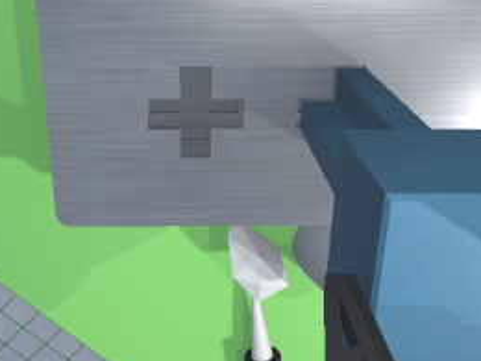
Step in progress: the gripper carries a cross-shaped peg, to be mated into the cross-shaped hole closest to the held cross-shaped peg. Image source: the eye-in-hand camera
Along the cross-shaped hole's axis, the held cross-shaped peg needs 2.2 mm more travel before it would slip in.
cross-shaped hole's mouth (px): (344, 113)
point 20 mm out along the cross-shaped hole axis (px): (358, 131)
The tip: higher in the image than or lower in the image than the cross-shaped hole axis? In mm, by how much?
0.6 mm higher
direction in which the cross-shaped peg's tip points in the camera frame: [0.00, -0.41, 0.91]
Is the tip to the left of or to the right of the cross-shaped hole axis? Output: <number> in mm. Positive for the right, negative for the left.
0.0
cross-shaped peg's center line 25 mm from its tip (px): (364, 137)
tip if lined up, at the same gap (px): (346, 115)
